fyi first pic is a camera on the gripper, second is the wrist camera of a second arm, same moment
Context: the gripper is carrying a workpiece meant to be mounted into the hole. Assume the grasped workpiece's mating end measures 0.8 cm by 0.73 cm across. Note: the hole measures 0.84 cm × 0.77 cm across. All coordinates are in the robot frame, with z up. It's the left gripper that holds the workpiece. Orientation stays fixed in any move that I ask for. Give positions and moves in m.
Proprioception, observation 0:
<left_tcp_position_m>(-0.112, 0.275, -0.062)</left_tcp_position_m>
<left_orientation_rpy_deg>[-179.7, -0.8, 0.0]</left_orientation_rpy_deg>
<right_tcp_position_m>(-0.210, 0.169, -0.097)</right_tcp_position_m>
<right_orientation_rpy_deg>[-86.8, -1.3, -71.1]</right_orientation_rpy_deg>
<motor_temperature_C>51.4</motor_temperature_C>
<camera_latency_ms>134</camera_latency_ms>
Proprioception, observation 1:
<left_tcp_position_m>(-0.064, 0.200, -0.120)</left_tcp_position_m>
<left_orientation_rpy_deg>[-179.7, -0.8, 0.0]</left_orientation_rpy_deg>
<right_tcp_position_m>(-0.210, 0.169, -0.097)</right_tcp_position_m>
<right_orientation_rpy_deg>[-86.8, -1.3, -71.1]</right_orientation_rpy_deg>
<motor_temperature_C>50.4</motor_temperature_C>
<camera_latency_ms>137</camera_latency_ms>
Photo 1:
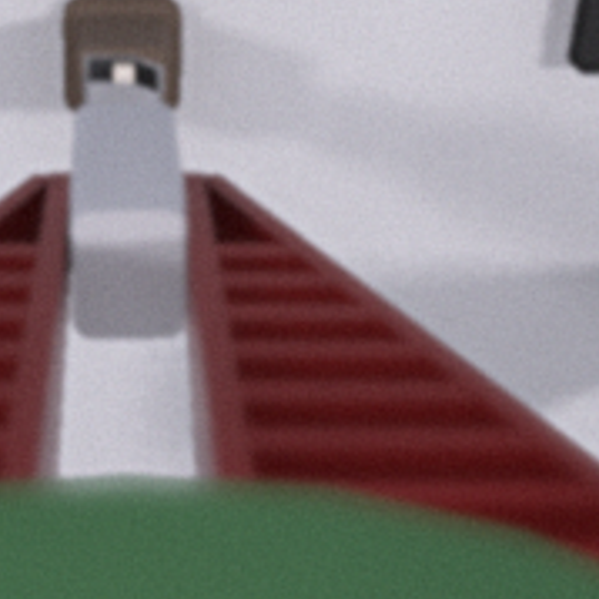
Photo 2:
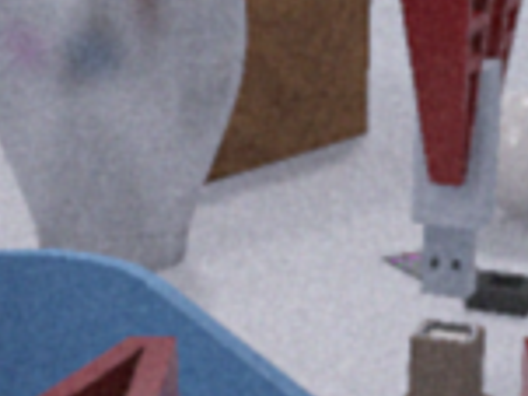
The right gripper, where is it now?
(-0.210, 0.169, -0.097)
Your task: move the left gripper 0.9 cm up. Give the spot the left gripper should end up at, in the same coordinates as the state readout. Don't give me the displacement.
(-0.064, 0.200, -0.111)
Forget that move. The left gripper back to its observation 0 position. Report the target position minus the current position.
(-0.048, 0.075, 0.058)
